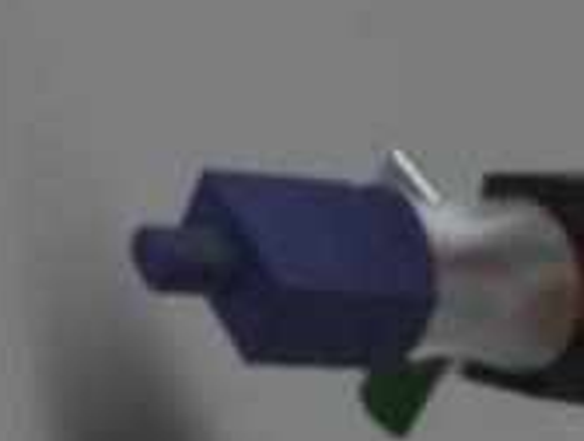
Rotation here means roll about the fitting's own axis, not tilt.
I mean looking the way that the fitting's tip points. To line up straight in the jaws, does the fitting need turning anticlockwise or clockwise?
clockwise
